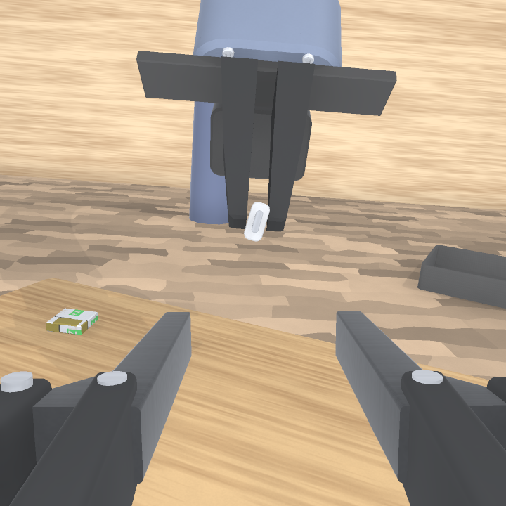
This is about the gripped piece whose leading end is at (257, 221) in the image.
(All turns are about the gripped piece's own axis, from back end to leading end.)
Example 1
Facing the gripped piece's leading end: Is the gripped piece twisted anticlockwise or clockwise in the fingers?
Clockwise
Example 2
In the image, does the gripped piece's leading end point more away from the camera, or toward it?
Toward
